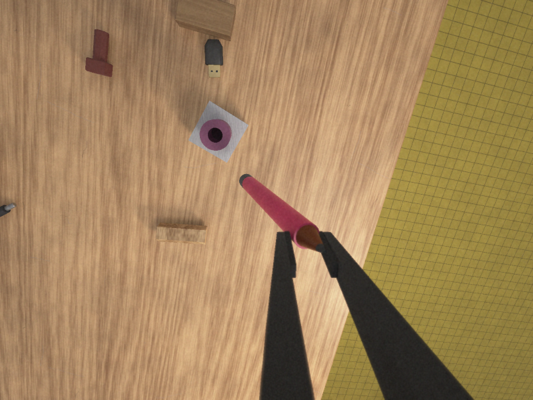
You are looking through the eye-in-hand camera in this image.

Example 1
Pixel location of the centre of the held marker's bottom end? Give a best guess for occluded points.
[245, 180]
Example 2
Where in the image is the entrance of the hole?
[215, 135]
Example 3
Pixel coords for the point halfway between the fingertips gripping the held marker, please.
[303, 236]
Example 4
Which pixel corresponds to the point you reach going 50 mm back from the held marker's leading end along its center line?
[261, 194]
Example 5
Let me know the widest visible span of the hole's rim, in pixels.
15 px
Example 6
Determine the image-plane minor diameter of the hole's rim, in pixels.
14 px
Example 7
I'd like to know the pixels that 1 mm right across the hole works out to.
1.2
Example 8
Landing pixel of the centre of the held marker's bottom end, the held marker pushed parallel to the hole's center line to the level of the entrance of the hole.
[245, 177]
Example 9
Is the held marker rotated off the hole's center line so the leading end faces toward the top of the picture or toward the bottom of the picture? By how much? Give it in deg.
down, 1 degree
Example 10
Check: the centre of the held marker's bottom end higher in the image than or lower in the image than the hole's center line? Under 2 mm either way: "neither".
lower
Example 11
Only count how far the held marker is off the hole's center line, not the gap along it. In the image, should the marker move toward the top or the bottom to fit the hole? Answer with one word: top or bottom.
top
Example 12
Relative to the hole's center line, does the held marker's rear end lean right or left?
right
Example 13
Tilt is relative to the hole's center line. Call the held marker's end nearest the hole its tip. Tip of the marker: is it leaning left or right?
Left.
